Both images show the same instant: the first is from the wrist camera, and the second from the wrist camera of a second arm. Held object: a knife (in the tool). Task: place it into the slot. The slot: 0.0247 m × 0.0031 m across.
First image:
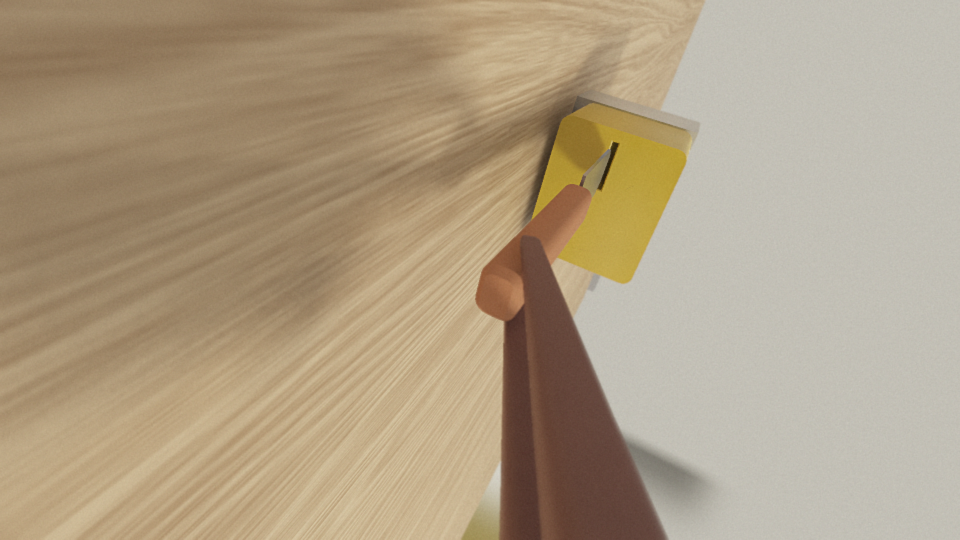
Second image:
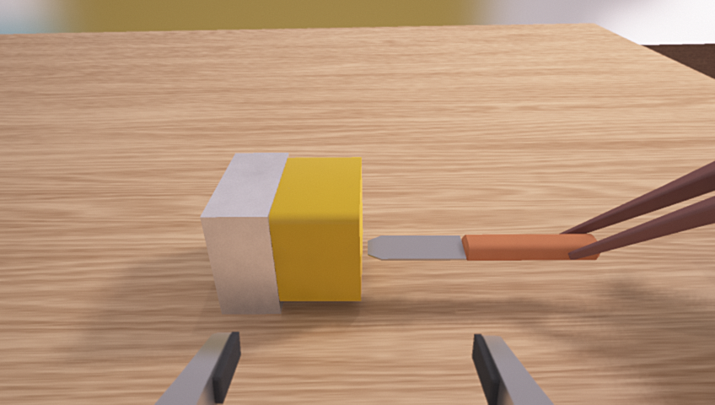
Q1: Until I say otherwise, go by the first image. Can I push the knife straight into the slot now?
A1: Yes. It's lined up and straight, so push it straight in.
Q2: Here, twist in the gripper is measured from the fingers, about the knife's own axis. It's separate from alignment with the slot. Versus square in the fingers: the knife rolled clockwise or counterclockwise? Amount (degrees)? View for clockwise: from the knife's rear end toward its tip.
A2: 0.0 deg
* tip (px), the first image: (604, 168)
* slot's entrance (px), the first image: (606, 166)
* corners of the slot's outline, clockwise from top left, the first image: (612, 141), (618, 143), (601, 190), (595, 188)
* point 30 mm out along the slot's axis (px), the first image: (593, 182)
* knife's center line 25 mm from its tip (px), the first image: (593, 181)
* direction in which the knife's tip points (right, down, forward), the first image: [0.42, -0.42, 0.80]
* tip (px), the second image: (367, 247)
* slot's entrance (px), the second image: (360, 247)
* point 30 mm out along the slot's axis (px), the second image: (411, 247)
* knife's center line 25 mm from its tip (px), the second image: (409, 247)
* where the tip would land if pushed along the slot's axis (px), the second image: (360, 247)
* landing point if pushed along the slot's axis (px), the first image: (606, 166)
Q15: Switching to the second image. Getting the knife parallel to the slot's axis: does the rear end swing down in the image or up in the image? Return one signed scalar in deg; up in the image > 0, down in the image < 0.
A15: 0.0
